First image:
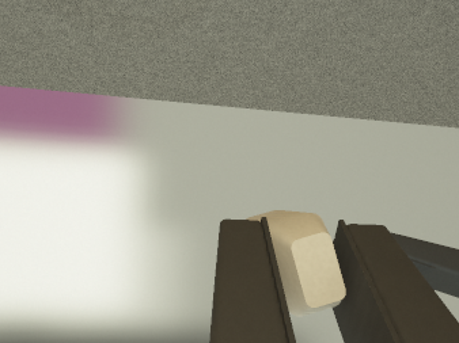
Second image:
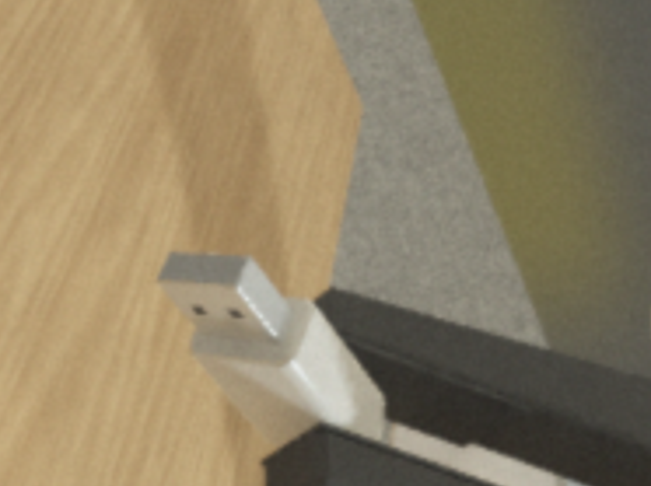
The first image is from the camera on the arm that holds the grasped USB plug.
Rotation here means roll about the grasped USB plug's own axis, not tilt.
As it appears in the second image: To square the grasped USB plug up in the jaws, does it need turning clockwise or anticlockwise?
Anticlockwise

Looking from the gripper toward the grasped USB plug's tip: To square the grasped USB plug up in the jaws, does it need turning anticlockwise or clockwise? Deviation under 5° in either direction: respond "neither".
Clockwise

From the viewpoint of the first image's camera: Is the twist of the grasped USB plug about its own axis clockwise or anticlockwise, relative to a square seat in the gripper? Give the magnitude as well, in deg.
17° anticlockwise

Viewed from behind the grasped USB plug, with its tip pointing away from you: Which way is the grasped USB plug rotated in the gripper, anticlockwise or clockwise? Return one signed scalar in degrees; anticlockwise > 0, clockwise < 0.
+17
